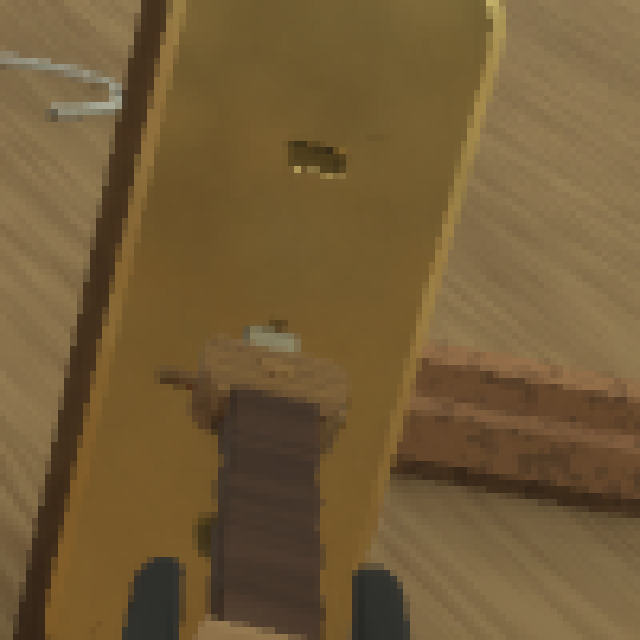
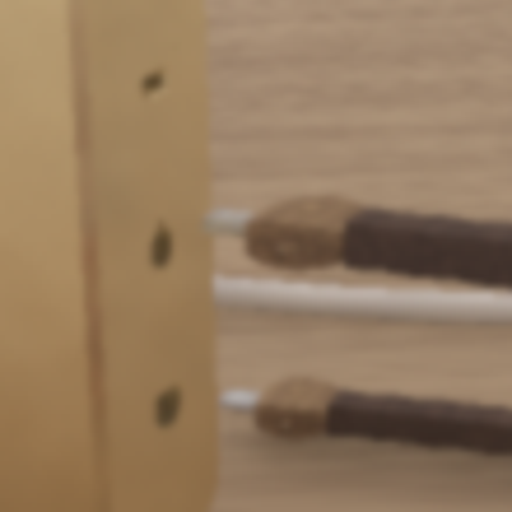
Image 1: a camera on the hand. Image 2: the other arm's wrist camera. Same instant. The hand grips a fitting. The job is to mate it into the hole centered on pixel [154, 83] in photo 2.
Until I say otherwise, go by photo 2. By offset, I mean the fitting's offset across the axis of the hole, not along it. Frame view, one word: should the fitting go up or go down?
up
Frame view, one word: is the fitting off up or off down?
down
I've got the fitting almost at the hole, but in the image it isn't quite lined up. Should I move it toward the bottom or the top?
top
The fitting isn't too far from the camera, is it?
Yes, it is.
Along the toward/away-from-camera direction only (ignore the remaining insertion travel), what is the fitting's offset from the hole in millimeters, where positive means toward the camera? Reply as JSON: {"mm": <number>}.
{"mm": -3.1}
